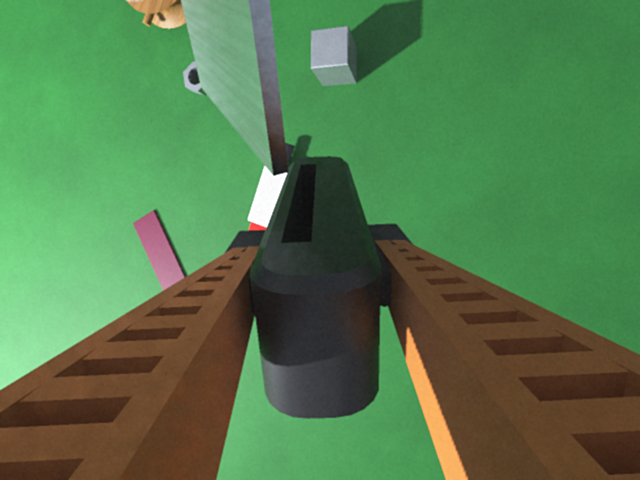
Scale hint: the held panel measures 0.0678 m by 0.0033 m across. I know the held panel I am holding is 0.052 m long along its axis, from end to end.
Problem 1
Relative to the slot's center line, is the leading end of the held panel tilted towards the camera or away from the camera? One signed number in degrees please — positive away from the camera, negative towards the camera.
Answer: 16

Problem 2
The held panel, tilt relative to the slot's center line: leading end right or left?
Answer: Right

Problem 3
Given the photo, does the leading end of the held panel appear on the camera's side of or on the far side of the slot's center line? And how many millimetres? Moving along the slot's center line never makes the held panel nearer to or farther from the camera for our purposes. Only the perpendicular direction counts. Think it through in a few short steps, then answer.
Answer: Leading end at (234, 120), slot at (304, 190)
Gap along the axis ≈ 17.5 mm
Pushed straight in, it lands at (242, 185)
Its miss has a component of 10.4 px away from the camera
Scale that way ≈ 0.91 px/mm
Offset = 10.4 / 0.91 = 11.4 mm
Final answer: 11.4 mm to the far side

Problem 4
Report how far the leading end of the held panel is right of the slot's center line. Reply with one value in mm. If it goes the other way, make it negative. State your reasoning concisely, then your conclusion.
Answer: Leading end at (234, 120), slot at (304, 190)
Gap along the axis ≈ 17.5 mm
Pushed straight in, it lands at (242, 185)
Its miss has a component of 60.6 px left
Scale that way ≈ 3.7 px/mm
Offset = 60.6 / 3.7 = 16.4 mm
Final answer: -16.4

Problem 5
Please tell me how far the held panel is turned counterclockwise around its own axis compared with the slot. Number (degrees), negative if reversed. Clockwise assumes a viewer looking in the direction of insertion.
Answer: 25

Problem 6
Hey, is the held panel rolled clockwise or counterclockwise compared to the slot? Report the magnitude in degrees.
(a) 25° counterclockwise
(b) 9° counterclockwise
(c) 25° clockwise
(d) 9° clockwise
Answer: a
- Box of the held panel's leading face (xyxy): [201, 86, 288, 176]
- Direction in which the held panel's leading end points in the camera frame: [0.05, 0.78, 0.62]
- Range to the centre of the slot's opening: 10.2 cm
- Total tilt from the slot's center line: 16°
